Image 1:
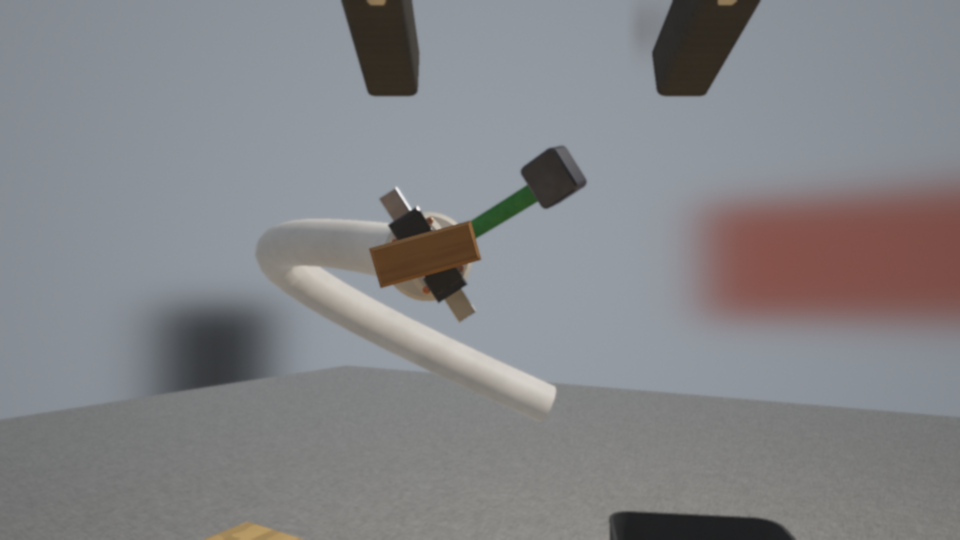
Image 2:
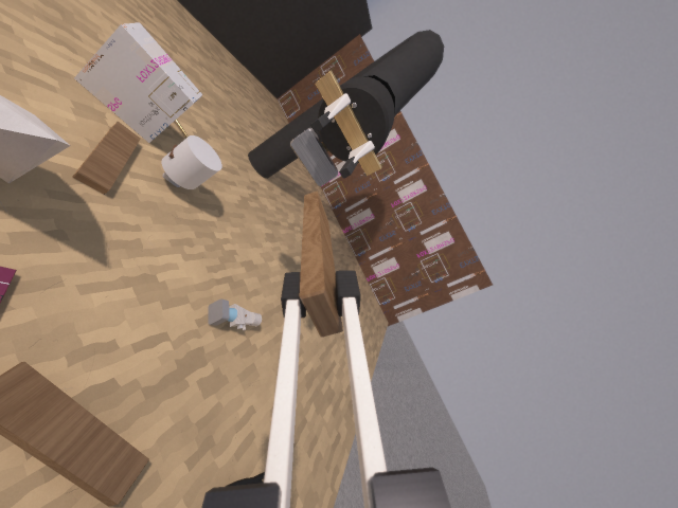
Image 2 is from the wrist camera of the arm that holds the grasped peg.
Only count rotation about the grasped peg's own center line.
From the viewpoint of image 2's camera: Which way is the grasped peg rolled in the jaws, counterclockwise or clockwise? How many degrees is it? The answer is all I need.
Counterclockwise, 17.0°

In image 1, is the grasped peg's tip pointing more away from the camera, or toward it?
Toward

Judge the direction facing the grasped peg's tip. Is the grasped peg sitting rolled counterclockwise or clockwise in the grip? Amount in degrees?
Clockwise, 17.0°

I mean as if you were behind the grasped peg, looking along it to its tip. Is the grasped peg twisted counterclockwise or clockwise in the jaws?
Counterclockwise
